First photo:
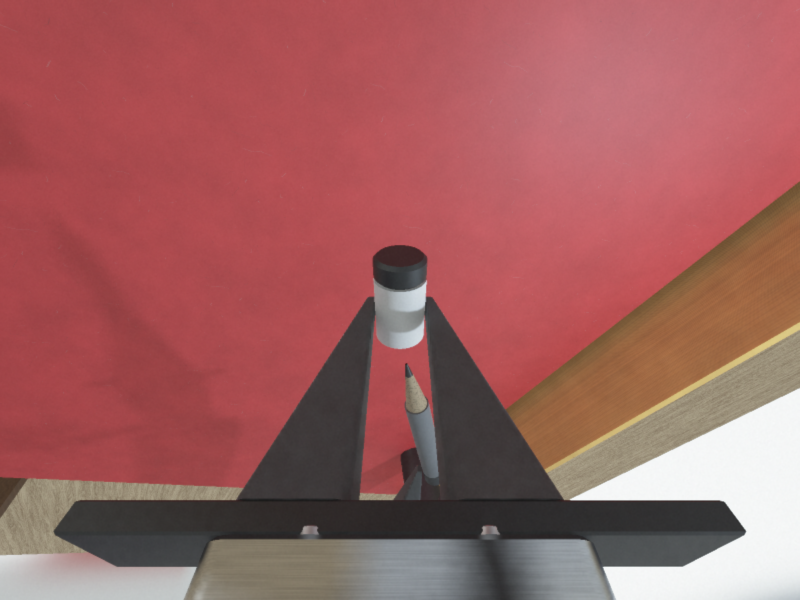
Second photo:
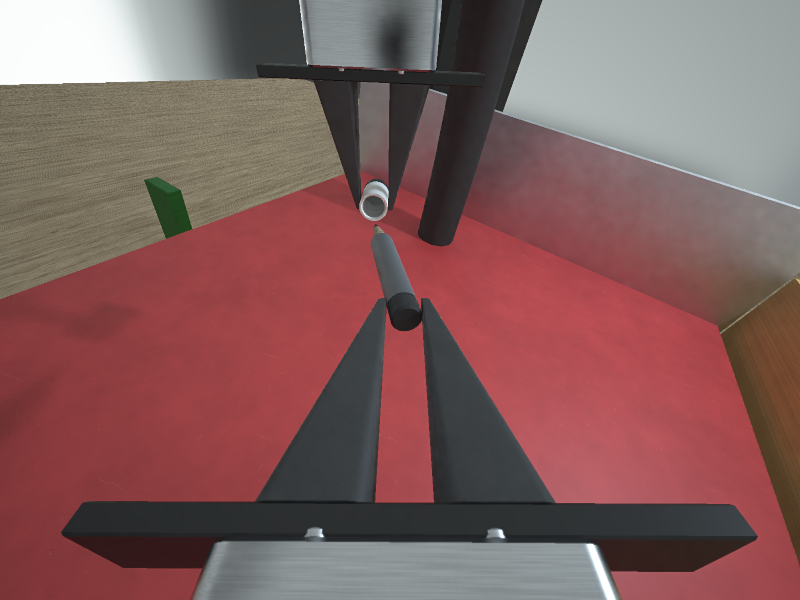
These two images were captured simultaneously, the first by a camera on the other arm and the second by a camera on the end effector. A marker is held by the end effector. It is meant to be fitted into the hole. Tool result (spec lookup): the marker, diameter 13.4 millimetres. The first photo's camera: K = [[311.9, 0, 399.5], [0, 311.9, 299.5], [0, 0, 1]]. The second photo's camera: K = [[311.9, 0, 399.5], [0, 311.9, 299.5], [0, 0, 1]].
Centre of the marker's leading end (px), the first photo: (406, 364)
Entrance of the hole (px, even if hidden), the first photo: (399, 332)
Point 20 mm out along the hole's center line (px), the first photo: (399, 364)
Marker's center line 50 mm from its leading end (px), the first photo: (422, 426)
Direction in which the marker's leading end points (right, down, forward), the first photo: [-0.19, -0.83, -0.53]
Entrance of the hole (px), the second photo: (373, 207)
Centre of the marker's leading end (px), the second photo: (375, 224)
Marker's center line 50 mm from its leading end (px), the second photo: (386, 258)
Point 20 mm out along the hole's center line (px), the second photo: (371, 218)
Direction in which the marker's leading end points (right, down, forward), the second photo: [-0.19, -0.56, 0.81]
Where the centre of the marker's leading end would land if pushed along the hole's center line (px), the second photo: (377, 211)
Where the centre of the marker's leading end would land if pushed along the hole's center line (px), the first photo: (406, 327)
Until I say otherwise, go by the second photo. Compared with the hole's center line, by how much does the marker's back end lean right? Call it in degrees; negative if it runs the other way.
10.5
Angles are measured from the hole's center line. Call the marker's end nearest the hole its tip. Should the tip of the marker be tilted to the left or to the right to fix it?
The tip should be tilted to the right.
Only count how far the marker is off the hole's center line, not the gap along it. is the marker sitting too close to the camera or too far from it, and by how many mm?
too far from the camera, 3 mm
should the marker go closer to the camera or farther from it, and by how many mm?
closer to the camera, 3 mm
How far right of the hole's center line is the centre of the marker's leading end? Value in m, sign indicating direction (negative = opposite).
0.004
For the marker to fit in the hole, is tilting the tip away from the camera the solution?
No
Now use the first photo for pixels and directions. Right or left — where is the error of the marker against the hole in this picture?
Right
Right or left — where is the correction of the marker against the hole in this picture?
Left
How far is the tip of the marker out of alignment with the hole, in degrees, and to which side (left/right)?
11.1 degrees, left
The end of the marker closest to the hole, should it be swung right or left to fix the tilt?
It should be swung right.
